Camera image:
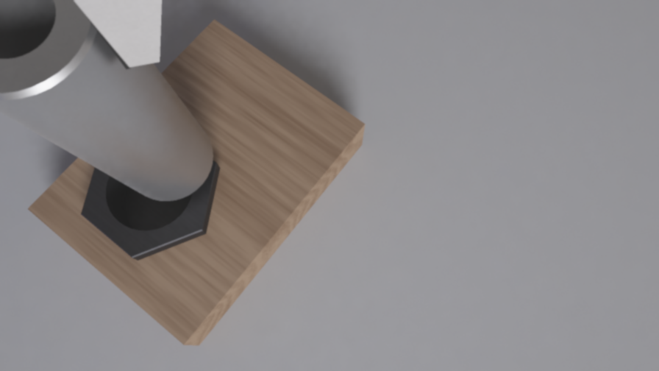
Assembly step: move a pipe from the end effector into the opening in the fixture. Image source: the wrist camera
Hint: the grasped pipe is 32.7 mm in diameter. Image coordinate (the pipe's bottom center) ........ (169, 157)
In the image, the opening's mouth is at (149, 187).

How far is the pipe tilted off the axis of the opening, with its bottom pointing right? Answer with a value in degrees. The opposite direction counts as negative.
0
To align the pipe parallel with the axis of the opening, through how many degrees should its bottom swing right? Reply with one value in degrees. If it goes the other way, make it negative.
0
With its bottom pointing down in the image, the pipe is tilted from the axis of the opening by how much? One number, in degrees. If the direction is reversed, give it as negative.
-5
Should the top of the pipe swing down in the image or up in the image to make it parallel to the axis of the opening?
Up
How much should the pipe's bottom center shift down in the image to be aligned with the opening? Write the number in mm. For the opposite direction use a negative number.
+9.6
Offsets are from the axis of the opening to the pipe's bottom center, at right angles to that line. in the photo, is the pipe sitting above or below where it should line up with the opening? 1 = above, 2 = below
1
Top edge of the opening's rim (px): (154, 147)
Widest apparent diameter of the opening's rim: 90 px
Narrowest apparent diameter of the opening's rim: 80 px
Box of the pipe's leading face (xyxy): [125, 116, 213, 201]
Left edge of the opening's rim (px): (106, 187)
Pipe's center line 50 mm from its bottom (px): (111, 107)
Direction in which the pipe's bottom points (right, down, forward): [0.01, 0.23, 0.97]
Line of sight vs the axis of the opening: 26 deg
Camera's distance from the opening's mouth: 20.4 cm
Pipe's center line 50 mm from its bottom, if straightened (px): (114, 93)
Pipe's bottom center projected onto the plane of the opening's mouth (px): (174, 163)
